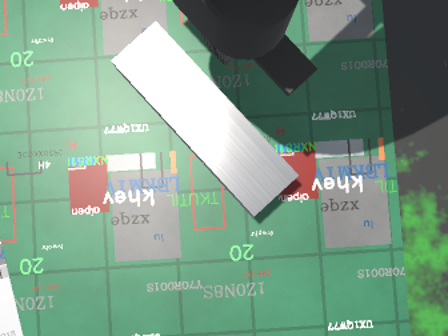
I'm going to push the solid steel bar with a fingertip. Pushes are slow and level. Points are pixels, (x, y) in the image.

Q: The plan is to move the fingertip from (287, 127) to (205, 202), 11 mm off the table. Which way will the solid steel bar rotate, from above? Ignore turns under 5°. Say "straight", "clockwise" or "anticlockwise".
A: clockwise
